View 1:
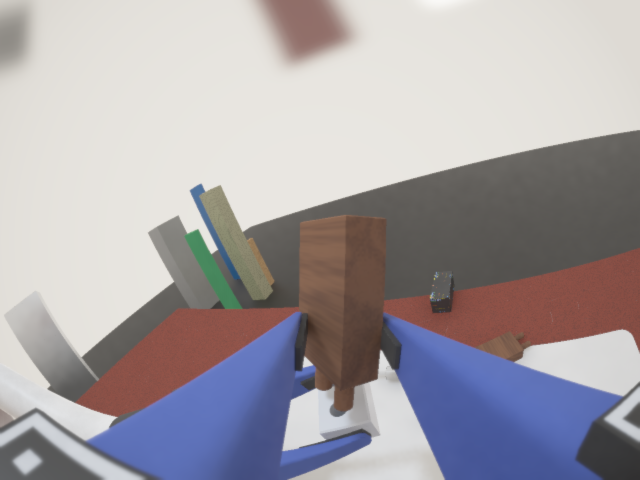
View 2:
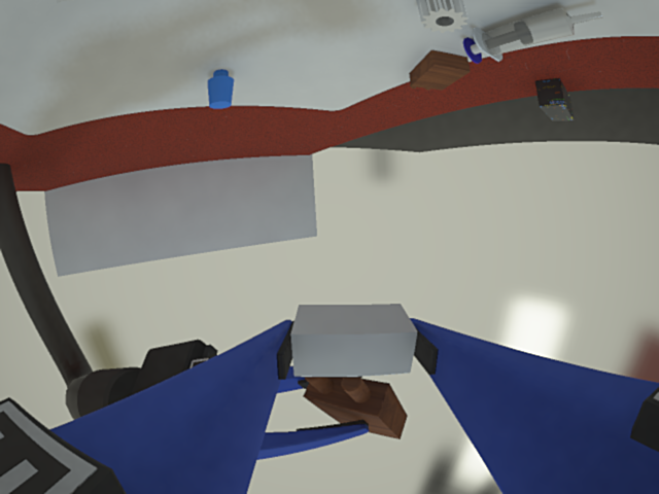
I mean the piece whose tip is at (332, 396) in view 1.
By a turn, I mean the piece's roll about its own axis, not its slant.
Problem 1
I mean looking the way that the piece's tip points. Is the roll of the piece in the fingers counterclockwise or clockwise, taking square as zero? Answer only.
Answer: Counterclockwise

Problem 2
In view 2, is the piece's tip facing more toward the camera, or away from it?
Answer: Toward

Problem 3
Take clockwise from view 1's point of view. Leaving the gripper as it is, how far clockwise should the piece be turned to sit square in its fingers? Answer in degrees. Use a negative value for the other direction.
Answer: 26

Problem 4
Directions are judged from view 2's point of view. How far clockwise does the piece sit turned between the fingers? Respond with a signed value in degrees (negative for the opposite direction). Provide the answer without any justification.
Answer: 26
